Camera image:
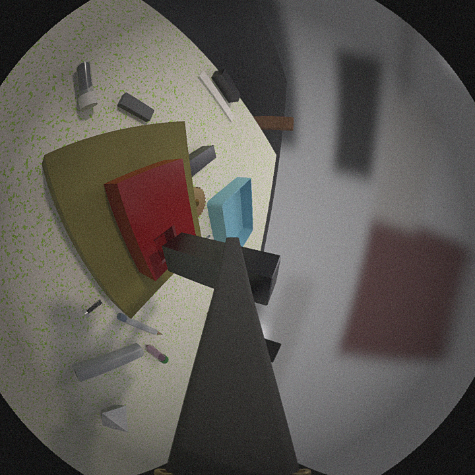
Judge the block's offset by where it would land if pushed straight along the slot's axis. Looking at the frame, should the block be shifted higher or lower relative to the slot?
Higher
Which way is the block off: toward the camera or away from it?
Toward the camera, 11.0 mm.
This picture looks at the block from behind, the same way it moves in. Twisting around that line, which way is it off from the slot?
Clockwise.
